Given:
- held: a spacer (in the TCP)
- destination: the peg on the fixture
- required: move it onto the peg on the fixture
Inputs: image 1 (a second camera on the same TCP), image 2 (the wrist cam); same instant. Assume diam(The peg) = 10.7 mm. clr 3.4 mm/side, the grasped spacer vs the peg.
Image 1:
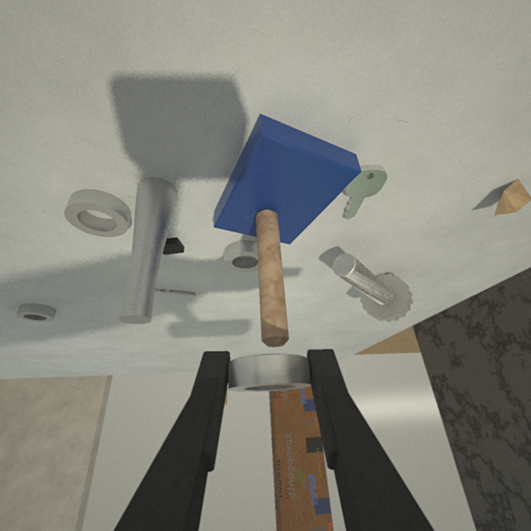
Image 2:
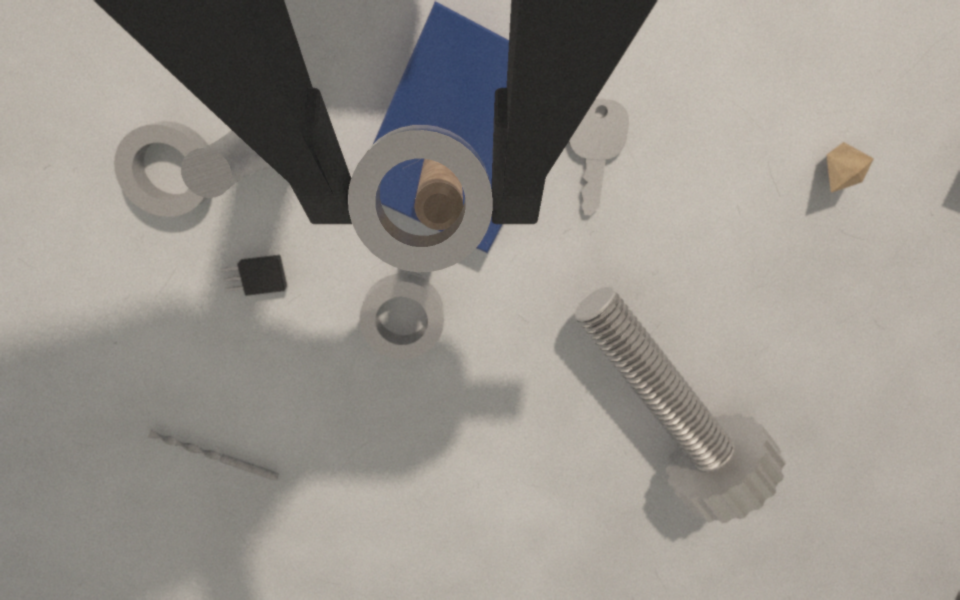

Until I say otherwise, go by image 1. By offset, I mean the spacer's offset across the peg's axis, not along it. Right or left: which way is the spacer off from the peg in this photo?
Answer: It's off to the left.
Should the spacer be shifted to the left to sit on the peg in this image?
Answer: No
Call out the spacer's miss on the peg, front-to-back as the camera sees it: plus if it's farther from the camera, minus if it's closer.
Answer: -4.7 mm
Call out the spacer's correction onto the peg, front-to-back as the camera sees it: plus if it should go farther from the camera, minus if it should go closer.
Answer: +4.7 mm
